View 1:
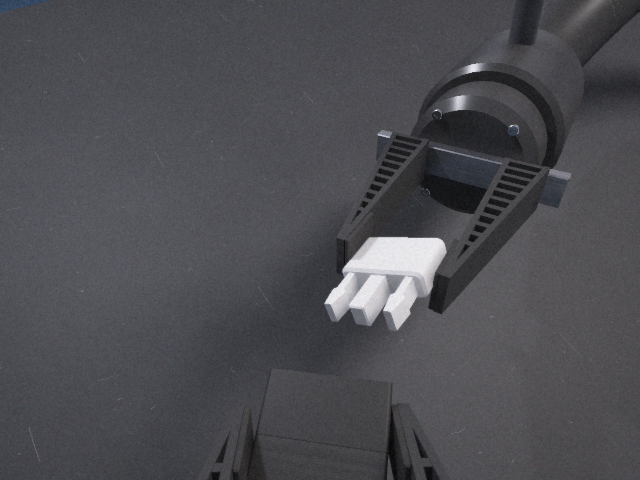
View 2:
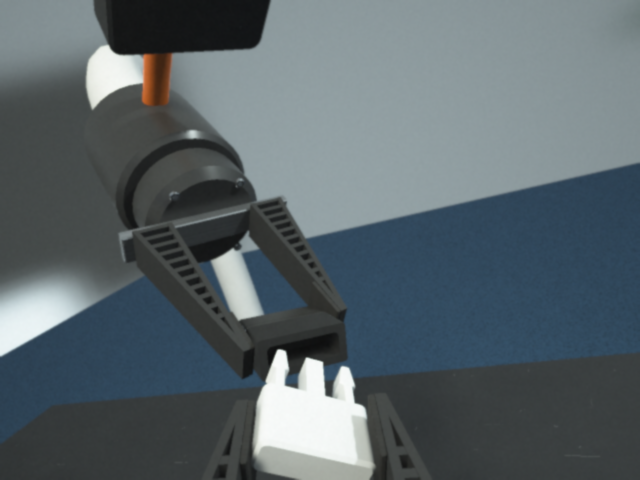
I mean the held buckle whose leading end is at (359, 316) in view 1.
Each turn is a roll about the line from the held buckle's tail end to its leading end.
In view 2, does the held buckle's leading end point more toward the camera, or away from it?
Away
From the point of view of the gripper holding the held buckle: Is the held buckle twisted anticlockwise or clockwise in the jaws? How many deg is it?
Clockwise, 21°
